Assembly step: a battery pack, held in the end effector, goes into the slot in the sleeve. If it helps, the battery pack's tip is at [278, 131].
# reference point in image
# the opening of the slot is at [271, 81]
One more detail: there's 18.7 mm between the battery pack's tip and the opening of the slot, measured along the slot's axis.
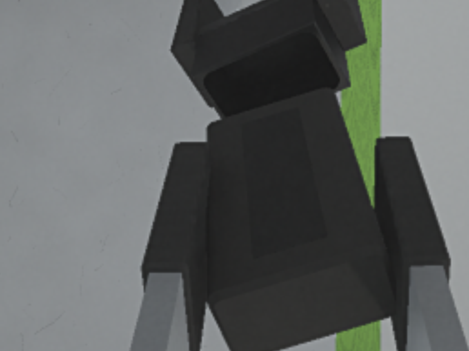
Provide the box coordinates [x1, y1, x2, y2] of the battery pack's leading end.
[209, 87, 344, 173]
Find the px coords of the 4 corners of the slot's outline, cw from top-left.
[197, 77], [312, 28], [344, 85], [234, 130]
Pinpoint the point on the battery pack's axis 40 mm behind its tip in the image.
[302, 278]
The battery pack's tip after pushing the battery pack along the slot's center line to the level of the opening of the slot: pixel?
[278, 82]
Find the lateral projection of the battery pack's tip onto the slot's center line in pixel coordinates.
[270, 131]
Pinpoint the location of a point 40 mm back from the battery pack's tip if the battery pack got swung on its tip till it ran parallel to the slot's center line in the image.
[277, 288]
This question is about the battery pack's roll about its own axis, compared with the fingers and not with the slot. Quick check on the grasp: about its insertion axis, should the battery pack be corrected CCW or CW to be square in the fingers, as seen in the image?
CW
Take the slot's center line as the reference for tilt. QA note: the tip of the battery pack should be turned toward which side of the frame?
Right
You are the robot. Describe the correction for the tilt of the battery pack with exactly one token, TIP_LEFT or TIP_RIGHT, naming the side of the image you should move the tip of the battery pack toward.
TIP_RIGHT
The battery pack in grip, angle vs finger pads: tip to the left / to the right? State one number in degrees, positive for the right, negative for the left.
-6
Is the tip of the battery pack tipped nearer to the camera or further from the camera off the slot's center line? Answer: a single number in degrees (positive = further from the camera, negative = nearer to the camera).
3
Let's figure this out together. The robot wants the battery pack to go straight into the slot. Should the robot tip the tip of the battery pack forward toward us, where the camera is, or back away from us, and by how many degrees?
Forward toward us, 3 degrees.
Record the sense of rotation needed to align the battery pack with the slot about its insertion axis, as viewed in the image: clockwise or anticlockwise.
anticlockwise
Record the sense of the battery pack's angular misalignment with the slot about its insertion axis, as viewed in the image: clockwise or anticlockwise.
clockwise
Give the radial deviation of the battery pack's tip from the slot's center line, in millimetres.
1.7 mm
